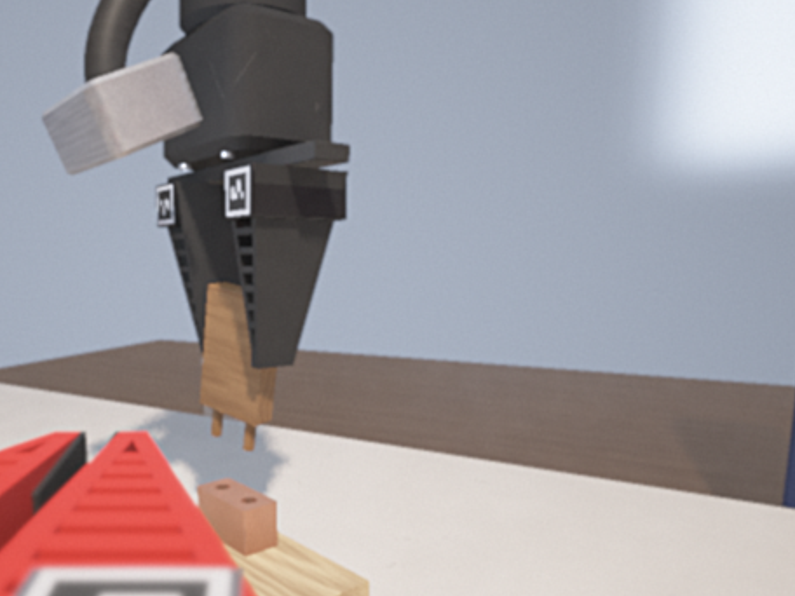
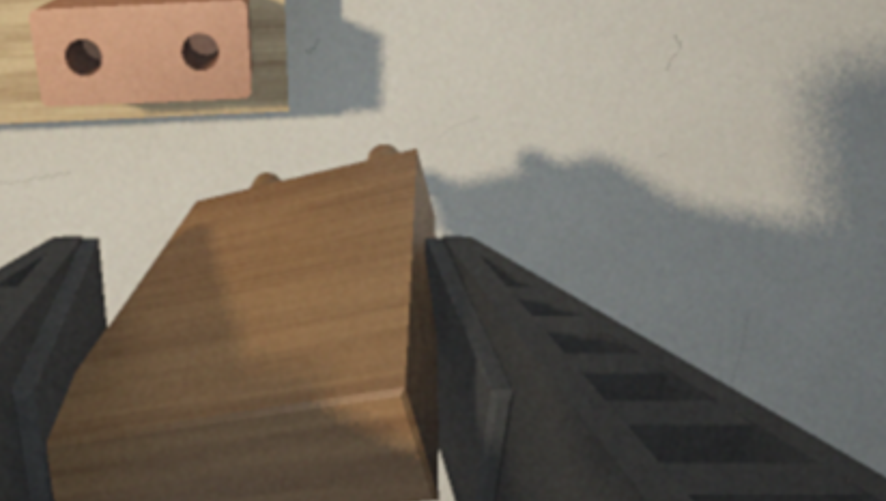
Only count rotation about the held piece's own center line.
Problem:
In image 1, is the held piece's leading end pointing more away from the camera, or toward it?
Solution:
away
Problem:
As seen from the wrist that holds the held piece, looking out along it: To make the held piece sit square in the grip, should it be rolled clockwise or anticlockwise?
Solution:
clockwise
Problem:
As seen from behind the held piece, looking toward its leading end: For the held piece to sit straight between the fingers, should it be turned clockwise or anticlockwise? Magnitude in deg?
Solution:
clockwise, 18°
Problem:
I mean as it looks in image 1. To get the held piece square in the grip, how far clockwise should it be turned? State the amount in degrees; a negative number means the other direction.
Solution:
18
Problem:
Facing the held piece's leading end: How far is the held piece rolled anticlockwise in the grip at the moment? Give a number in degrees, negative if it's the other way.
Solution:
-18
